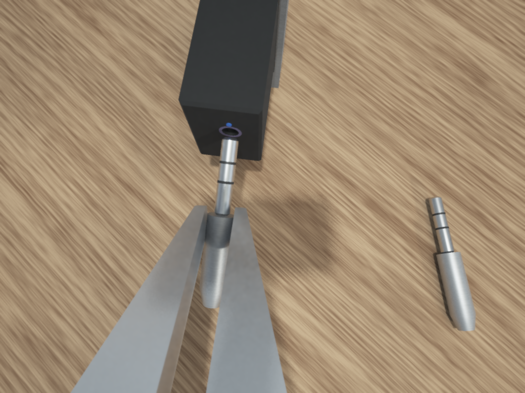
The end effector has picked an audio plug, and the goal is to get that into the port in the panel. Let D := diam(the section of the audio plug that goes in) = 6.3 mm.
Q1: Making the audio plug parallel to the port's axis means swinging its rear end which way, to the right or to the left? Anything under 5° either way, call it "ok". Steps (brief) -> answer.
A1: Tip at (230, 137)
50 mm back along its center line: (216, 264)
If it were straight, that would be at (208, 270)
The difference has a component of 6.9 px to the right
At about 2.72 px/mm, that's 6.9 / 2.72 = 2.5 mm
Its rear end leans asin(2.5 / 50) = 3° that way, so its tip points to the left
Final answer: ok
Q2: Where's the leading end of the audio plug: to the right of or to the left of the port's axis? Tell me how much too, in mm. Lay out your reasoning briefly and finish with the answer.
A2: Tip at (230, 137), port at (230, 131)
Gap along the axis ≈ 3.2 mm
Pushed straight in, it lands at (231, 130)
Its miss has a component of 1.3 px to the right
Scale that way ≈ 2.61 px/mm
Offset = 1.3 / 2.61 = 0.5 mm
Final answer: Right, 0.5 mm
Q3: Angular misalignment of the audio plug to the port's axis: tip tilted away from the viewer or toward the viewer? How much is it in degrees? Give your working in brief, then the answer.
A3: If it were straight, the audio plug would be seen about 66° from end-on
It's seen about 88° from end-on
Its rear end leans 88 - 66 = 22° away from the viewer, so its tip points toward the viewer
Final answer: Toward, 22°
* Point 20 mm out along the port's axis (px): (222, 180)
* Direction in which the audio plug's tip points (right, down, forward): [0.12, -0.99, -0.11]
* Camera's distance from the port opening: 13.6 cm
